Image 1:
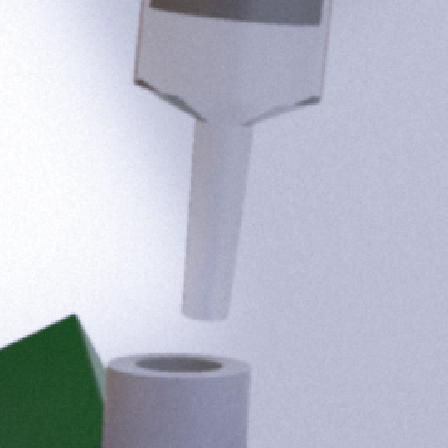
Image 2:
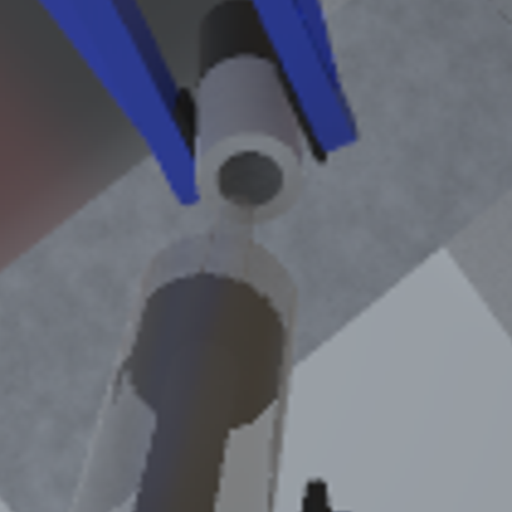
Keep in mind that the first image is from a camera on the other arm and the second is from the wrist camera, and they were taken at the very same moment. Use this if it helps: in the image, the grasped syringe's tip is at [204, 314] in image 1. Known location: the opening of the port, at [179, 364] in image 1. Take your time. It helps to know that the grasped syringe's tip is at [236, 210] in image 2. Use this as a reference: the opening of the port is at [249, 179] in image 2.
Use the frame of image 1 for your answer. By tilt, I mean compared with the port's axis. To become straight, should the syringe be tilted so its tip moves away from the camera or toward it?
It should be tilted so its tip moves toward the camera.
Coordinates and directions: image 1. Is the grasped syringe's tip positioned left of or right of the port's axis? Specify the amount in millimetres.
2.2 mm right
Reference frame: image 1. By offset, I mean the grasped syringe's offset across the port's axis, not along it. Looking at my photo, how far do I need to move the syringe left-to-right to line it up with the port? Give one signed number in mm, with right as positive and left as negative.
-2.2 mm
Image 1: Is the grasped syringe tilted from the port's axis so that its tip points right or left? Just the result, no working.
left
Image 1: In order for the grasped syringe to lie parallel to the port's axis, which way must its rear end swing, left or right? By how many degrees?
3 degrees left
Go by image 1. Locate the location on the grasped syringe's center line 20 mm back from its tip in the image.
[225, 113]
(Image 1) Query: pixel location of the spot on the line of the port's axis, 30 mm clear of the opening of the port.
[195, 58]
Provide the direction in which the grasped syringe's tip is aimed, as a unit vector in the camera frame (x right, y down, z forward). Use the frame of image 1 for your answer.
[-0.11, 0.99, 0.07]
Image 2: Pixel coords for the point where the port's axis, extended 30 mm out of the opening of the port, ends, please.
[254, 328]
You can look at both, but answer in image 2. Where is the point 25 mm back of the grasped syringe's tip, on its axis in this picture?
[215, 316]
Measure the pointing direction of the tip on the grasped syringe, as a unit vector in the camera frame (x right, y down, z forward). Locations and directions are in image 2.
[0.23, -0.51, 0.83]
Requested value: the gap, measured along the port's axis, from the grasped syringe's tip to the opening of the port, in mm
4.8
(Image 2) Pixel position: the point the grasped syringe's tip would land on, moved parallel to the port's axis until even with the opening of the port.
[236, 189]
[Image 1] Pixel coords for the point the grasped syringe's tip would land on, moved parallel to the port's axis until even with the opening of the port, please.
[202, 364]
